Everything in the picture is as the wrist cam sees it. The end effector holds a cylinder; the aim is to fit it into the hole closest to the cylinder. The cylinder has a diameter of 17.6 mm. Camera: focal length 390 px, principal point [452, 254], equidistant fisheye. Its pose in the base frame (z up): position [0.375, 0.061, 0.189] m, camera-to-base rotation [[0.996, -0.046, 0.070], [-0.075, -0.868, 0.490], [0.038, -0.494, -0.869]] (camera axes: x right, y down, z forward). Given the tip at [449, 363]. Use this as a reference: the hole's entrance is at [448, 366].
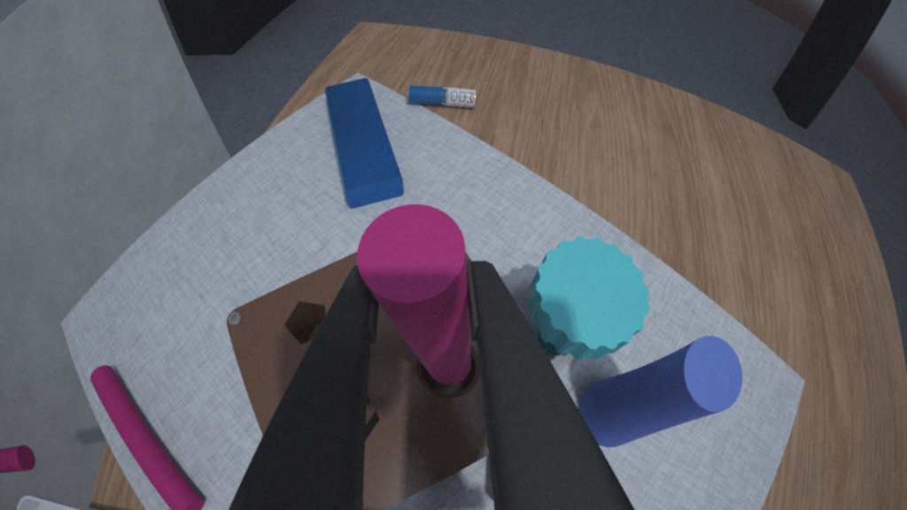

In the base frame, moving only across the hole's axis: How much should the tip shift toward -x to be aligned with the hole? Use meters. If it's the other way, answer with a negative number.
0.000
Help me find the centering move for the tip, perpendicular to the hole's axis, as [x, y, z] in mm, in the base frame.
[0.0, -1.0, 0.0]
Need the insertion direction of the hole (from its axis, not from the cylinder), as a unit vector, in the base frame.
[0.00, 0.00, -1.00]
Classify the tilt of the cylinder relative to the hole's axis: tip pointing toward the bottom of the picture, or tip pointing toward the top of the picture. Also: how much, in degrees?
Up, 3.5°
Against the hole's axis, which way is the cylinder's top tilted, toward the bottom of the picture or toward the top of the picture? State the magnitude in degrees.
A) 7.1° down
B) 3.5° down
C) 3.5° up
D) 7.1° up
B
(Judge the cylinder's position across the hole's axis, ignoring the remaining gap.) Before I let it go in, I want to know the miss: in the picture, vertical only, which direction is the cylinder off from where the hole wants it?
Up
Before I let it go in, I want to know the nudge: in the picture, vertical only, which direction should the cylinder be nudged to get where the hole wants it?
Down
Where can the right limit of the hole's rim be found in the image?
[476, 366]
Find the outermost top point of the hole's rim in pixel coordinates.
[449, 340]
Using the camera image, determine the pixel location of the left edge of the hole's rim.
[421, 366]
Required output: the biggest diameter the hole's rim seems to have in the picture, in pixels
55 px
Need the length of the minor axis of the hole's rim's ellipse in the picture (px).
52 px
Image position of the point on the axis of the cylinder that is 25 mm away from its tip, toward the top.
[444, 350]
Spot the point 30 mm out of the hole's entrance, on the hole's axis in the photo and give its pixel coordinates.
[451, 346]
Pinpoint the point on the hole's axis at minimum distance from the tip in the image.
[449, 365]
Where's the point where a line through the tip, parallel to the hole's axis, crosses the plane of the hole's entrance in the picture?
[448, 364]
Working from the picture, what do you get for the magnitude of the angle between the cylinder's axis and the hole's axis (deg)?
6.3°
